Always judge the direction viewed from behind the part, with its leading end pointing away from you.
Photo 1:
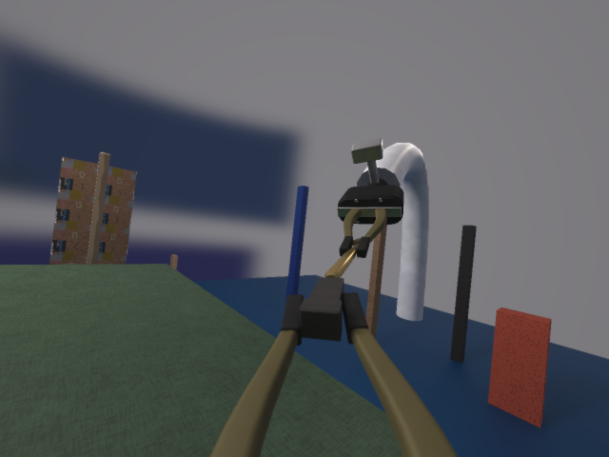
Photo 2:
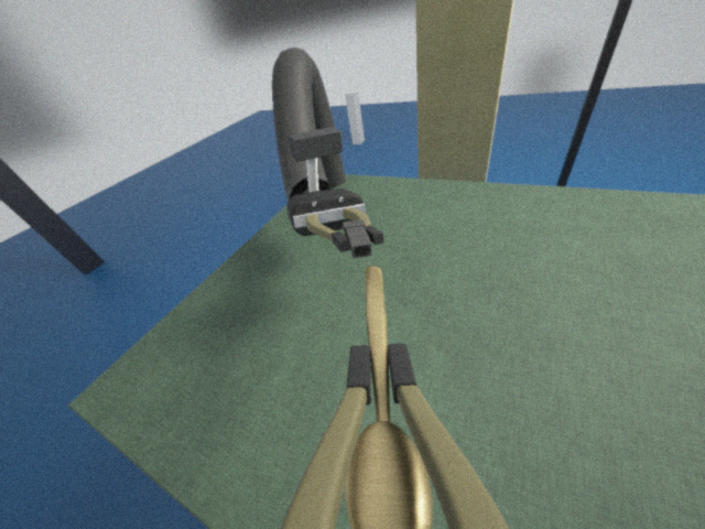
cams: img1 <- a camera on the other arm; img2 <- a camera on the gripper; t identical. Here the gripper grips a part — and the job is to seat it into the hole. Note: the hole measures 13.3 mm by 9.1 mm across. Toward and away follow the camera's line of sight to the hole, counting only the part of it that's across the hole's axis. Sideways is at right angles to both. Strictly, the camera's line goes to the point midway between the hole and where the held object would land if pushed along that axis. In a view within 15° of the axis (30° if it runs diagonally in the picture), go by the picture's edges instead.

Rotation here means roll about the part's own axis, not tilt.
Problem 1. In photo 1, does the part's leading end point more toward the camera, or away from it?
toward
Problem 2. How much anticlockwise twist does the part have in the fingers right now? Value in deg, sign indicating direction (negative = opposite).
-8.9
